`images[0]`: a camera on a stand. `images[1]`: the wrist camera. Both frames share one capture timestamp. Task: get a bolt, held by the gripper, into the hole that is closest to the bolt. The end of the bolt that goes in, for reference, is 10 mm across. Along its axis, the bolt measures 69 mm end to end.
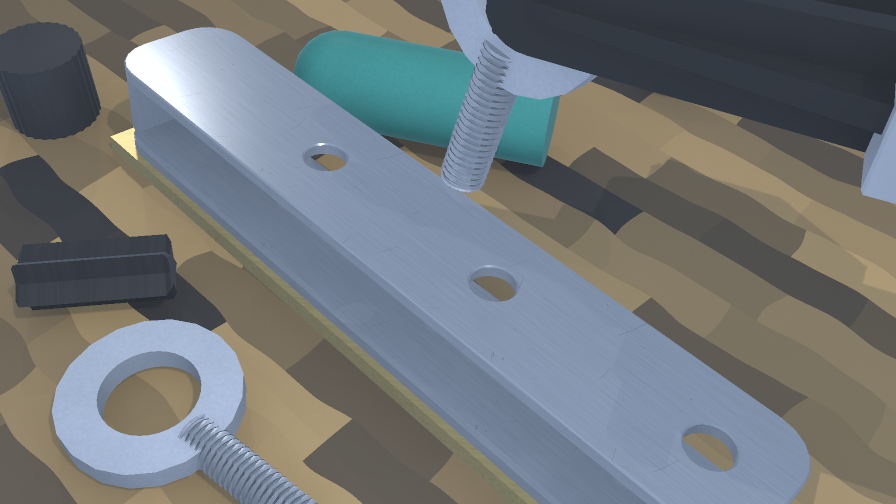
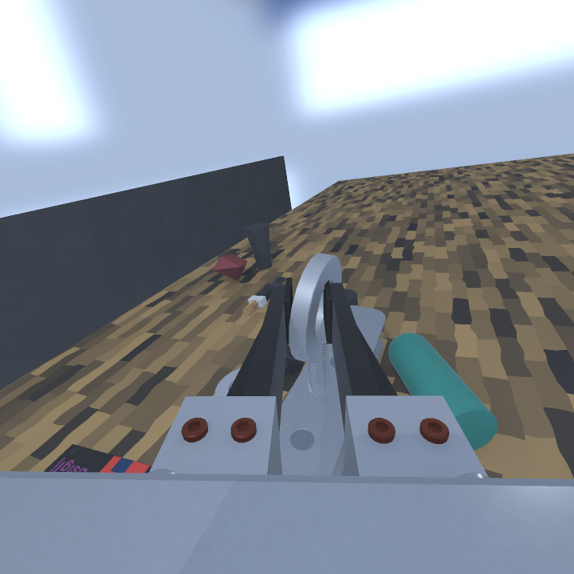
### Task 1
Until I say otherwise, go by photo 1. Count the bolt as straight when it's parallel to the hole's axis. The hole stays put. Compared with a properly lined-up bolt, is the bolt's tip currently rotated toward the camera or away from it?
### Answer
The tip is rotated 2° away from the camera.

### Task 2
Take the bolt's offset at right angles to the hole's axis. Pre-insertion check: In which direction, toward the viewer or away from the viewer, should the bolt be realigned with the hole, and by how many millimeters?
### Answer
Toward the viewer, 11.2 mm

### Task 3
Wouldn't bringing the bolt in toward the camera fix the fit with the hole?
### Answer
Yes

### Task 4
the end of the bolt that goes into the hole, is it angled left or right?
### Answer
left

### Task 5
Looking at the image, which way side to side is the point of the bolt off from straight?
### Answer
Left

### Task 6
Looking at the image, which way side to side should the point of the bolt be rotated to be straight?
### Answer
Right

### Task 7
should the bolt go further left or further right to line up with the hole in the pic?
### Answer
further right

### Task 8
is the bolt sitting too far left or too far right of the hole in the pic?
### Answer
too far left
